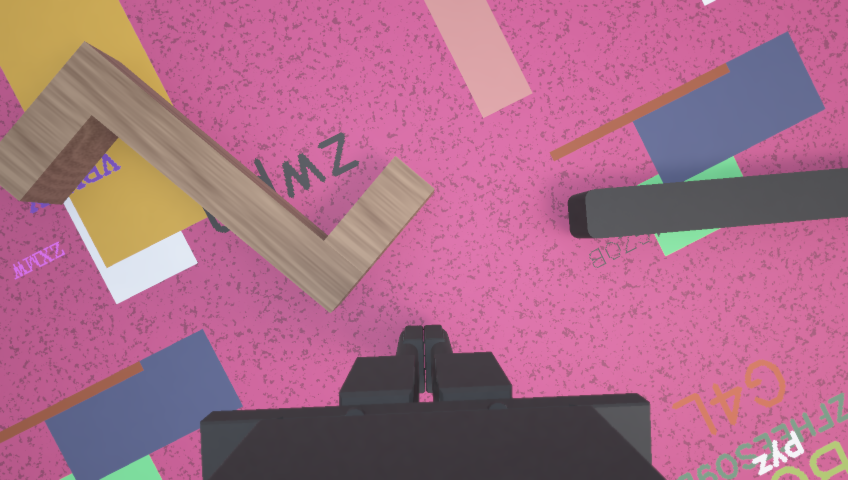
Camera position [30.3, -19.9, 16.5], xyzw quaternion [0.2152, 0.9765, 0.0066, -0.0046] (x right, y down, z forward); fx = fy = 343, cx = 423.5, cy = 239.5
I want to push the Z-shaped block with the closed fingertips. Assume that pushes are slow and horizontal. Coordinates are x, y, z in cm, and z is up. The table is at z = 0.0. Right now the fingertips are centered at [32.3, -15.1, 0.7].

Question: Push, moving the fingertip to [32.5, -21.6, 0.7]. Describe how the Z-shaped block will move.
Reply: It slides, and turns counterclockwise by about 10° (seen from above).

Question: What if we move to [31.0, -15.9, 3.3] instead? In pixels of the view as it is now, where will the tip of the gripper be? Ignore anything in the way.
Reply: [447, 337]
